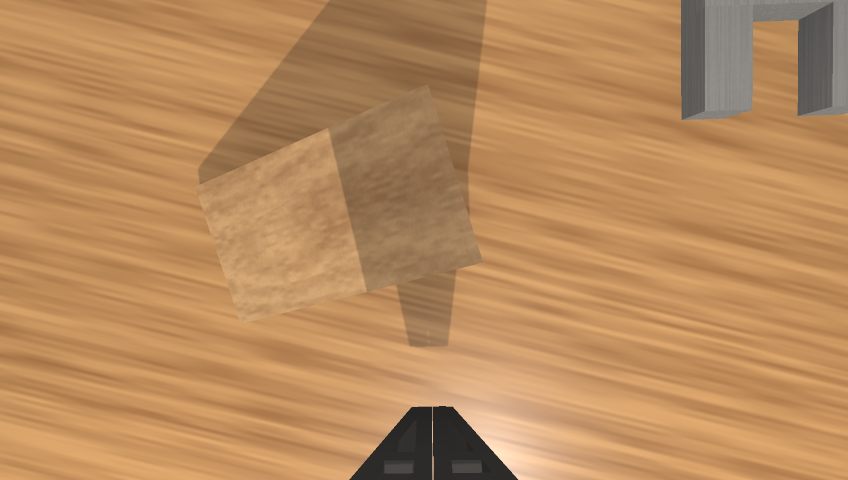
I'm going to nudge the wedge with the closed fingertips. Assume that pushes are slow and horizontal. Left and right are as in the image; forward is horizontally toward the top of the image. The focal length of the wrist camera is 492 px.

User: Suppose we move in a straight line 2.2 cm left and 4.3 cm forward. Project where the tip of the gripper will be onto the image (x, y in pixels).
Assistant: [343, 252]

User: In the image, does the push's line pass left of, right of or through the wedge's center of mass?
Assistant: Left of it

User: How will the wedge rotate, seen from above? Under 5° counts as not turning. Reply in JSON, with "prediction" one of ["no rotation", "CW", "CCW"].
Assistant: {"prediction": "CW"}
